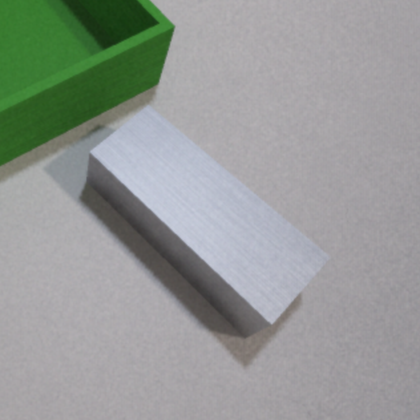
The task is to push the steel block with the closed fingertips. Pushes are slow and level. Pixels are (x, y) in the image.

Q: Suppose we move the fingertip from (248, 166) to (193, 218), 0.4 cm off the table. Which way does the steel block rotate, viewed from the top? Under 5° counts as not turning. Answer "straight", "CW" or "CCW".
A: straight
